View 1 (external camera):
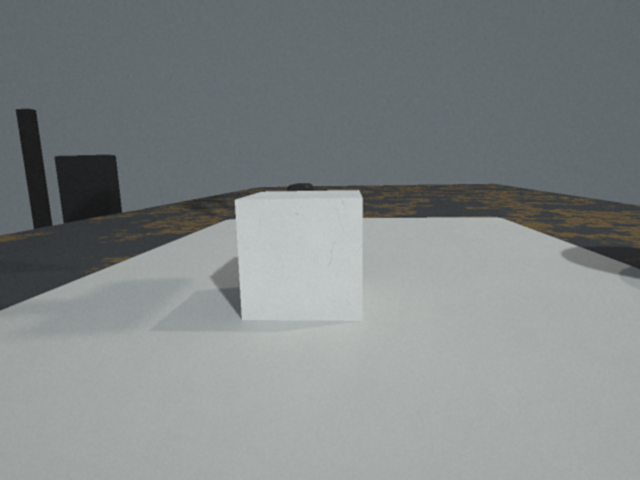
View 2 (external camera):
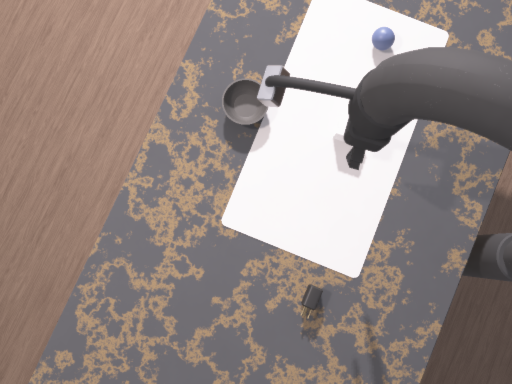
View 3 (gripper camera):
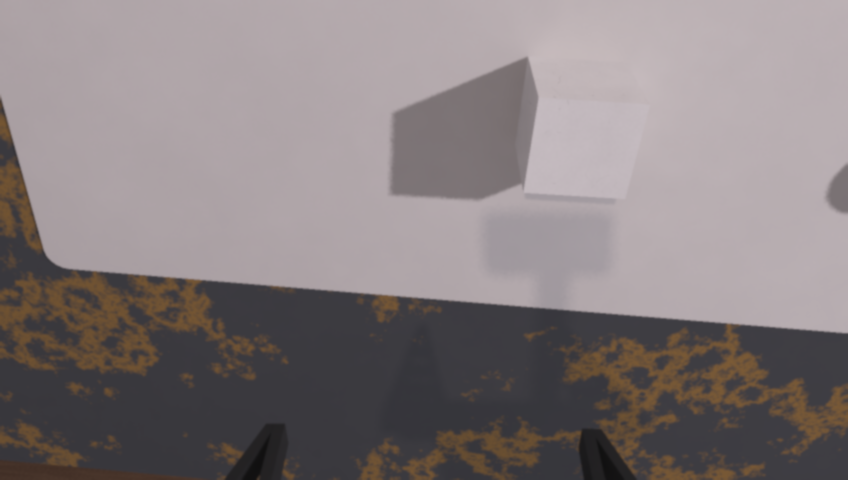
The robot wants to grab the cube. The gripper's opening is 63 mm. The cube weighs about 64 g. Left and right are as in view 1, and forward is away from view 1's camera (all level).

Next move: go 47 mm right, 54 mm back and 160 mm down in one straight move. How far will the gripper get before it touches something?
All the way
